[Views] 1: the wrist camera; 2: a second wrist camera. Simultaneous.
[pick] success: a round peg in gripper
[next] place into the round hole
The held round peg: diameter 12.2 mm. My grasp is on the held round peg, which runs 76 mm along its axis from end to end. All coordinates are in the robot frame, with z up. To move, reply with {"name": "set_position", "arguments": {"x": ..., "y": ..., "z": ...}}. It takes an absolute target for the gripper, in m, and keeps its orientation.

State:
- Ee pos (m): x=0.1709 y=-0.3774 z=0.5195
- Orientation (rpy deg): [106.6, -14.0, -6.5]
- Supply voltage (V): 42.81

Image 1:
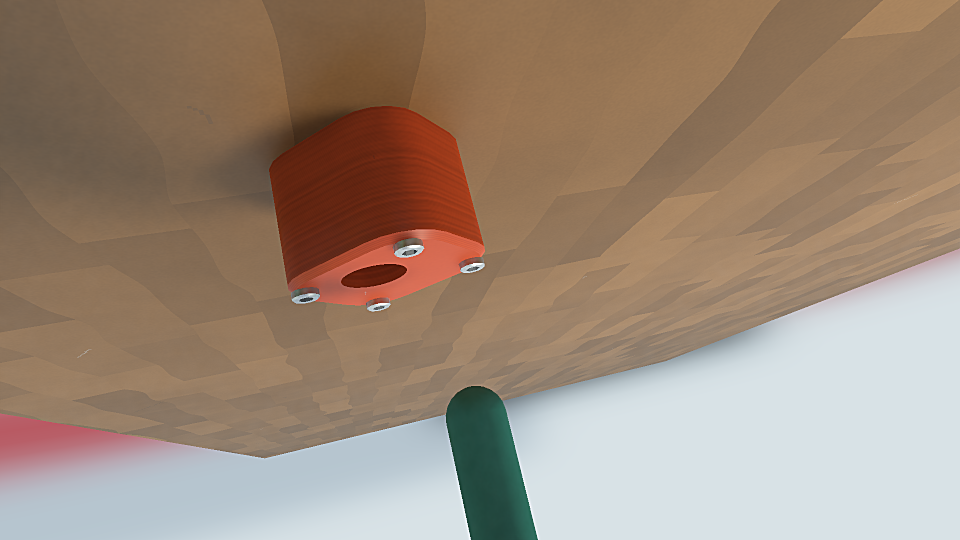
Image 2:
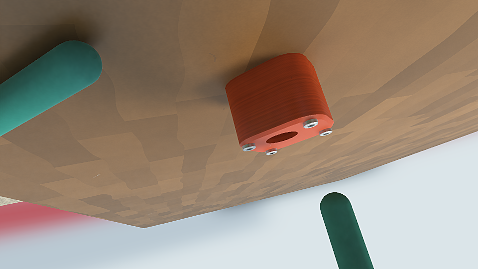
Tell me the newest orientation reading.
[106.6, -14.0, -6.5]

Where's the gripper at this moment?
x=0.1709 y=-0.3774 z=0.5195
